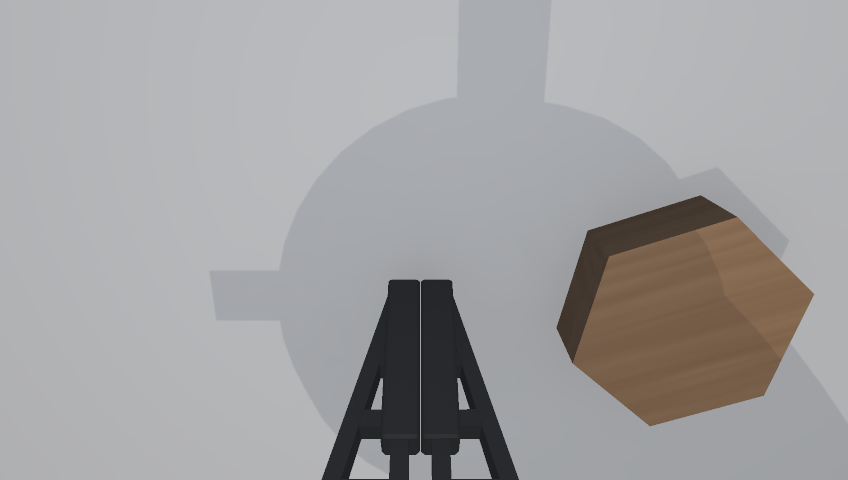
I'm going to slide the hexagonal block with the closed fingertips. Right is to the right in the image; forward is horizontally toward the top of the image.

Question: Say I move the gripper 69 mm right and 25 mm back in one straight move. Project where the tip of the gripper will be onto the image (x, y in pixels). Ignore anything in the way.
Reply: [714, 383]

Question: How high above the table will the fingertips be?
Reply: 5 mm

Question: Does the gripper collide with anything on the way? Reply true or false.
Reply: true
